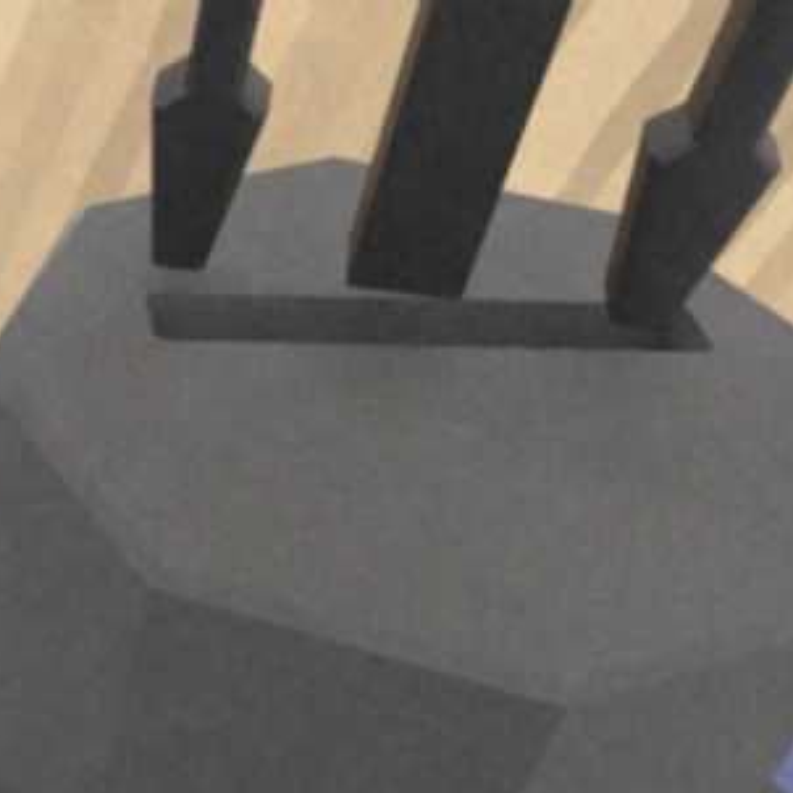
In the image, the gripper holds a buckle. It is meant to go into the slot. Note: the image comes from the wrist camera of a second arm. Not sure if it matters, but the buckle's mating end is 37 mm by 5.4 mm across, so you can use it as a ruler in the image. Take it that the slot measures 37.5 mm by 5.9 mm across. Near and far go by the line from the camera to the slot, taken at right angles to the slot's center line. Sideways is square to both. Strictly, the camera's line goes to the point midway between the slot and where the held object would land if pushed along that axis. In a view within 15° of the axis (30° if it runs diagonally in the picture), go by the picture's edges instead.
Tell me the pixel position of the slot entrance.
(423, 321)
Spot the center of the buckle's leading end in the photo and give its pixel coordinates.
(401, 274)
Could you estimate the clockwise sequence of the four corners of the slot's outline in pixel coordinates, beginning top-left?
(143, 292), (684, 303), (718, 352), (154, 340)
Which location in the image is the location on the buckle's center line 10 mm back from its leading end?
(446, 141)
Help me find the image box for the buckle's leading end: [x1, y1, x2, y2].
[149, 221, 669, 331]
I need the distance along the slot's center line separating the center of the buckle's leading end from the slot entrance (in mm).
3
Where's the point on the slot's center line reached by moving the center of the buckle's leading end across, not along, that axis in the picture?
(435, 286)
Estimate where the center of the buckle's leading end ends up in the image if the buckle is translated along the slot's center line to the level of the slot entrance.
(389, 309)
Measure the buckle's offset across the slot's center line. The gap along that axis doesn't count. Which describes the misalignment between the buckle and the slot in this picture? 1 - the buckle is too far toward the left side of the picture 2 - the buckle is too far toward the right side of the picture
1
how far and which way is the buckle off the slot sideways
2 mm left
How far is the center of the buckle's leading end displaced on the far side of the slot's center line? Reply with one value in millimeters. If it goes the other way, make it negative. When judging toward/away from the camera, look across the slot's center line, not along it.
1
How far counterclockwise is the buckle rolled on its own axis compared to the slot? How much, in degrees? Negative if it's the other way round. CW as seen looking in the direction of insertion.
-13
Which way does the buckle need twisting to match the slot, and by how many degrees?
Counterclockwise, 13°
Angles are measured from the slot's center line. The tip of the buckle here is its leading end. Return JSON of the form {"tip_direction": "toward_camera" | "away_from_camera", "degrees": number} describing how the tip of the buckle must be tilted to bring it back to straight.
{"tip_direction": "toward_camera", "degrees": 4}
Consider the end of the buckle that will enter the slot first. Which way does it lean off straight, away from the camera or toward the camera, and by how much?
Away from the camera, 4°
